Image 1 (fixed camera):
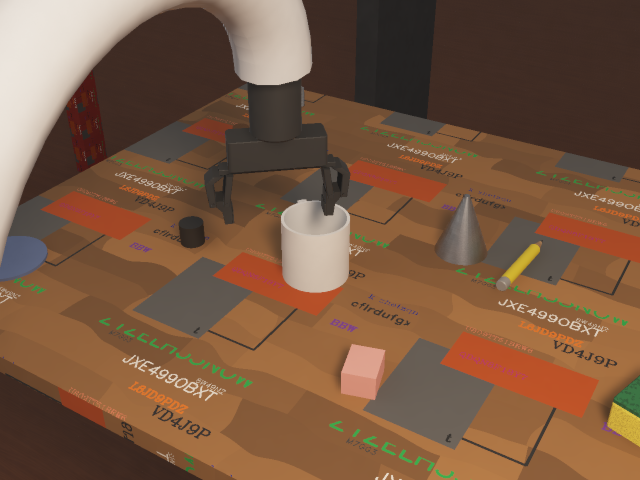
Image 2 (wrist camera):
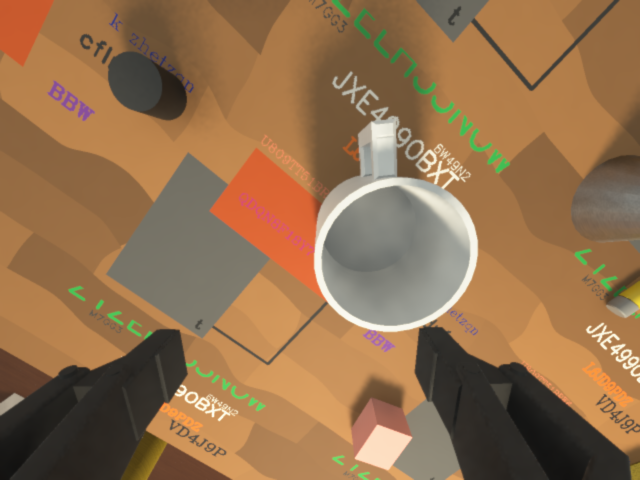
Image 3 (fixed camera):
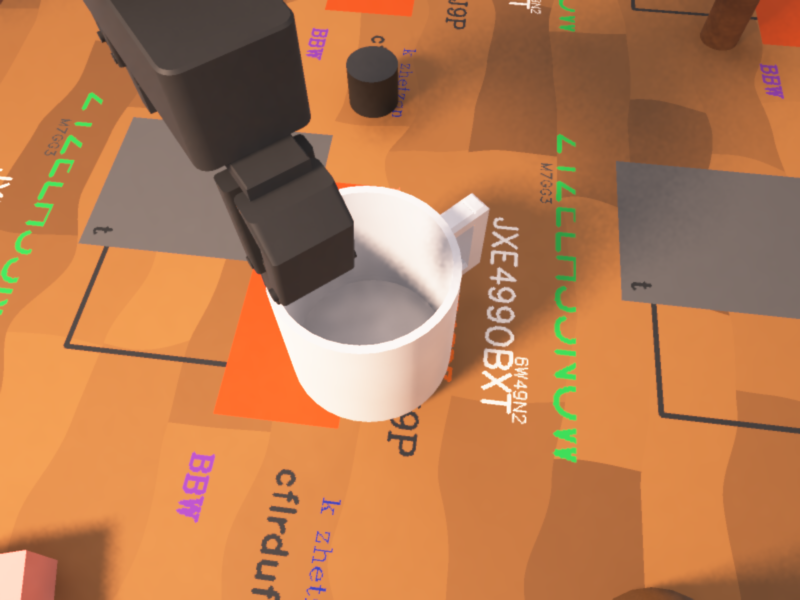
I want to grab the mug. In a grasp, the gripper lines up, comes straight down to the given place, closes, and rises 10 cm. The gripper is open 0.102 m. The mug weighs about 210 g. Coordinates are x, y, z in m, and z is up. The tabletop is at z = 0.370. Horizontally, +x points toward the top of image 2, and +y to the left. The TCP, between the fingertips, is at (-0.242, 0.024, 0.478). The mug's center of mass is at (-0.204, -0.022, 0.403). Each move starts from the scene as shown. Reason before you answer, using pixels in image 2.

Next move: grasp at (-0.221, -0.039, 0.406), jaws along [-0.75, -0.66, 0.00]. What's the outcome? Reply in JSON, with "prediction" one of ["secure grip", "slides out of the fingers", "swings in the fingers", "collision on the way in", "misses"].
Open fingertips: (352, 198) and (440, 304)
Their height above the table: 0.036 m
Way in: a finger hits the mug at (379, 189).
Answer: {"prediction": "collision on the way in"}

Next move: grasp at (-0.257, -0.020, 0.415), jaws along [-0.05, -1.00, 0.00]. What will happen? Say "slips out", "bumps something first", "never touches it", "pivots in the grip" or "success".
Open fingertips: (298, 303) and (445, 310)
Their height above the table: 0.045 m
Way in: clear.
The fingers overlap it by 0.035 m from their tips.
They meet a corner or a slope.
That's too steep for friction to hold.
Answer: slips out

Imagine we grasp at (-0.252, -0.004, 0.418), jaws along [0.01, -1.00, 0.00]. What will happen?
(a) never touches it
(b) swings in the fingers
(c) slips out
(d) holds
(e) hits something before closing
Open fingertips: (274, 304) and (424, 303)
Their height above the table: 0.048 m
Way in: clear.
The fingers overlap it by 0.032 m from their tips.
They meet a corner or a slope.
That's too steep for friction to hold.
Answer: c

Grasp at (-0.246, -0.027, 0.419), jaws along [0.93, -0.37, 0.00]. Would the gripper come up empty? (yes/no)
Open fingertips: (354, 355) and (419, 226)
Their height above the table: 0.049 m
Way in: a finger hits the mug at (469, 238).
Answer: yes

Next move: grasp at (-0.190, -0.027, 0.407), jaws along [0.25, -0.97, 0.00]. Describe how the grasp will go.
Open fingertips: (309, 229) and (463, 190)
Their height above the table: 0.037 m
Way in: clear.
The fingers overlap it by 0.043 m from their tips.
Width at the pads: 0.080 m
Once gripped, the pads press on it about 10° from head-on.
Weight: about 210 g
Center of mass: (375, 229), 0.013 m horizontally from the middle of where it's gripped
The pads can hold that.
Answer: It's held firmly, and lifts cleanly.
